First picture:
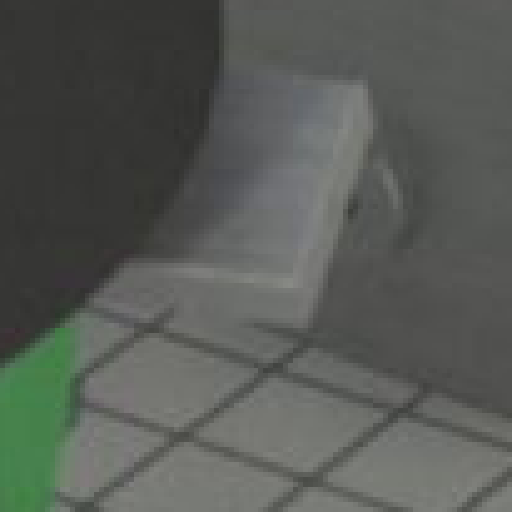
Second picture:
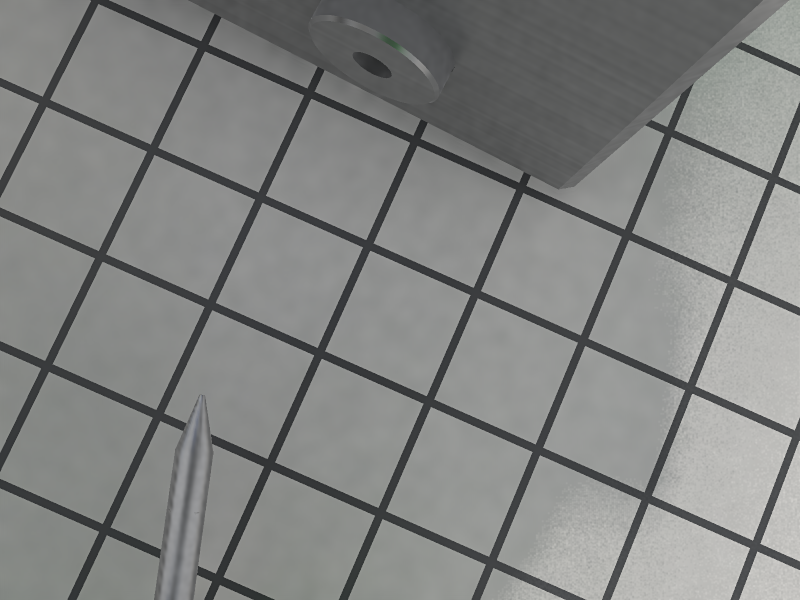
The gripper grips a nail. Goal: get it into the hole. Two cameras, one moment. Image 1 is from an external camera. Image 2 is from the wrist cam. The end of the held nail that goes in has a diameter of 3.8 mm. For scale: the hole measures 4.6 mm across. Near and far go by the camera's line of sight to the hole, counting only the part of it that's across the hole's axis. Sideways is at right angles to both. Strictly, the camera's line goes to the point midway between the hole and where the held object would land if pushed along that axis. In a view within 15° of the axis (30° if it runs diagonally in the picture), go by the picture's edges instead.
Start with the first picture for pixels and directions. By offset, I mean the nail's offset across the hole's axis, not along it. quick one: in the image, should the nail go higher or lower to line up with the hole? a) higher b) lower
a
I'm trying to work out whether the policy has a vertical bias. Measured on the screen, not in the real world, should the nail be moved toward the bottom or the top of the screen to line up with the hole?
Top
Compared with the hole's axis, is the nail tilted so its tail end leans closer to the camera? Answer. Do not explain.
yes
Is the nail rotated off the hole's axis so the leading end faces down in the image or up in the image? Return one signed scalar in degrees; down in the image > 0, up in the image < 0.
-13
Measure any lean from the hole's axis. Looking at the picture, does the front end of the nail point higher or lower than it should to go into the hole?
higher
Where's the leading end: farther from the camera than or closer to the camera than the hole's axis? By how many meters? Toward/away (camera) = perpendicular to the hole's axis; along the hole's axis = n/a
farther, 0.0014 m
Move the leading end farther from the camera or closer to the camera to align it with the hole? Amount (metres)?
closer, 0.0014 m
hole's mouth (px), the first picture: [336, 198]
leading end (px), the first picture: [82, 381]
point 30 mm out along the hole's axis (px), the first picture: [139, 322]
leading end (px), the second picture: [202, 394]
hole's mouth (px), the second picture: [372, 65]
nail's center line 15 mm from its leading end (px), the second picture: [181, 544]
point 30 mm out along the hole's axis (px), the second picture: [236, 320]
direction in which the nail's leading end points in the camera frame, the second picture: [0.11, -0.99, 0.11]
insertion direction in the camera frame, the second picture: [0.45, -0.89, 0.10]
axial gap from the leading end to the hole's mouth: 0.0384 m
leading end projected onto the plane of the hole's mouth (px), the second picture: [372, 74]
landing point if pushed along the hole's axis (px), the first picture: [338, 219]
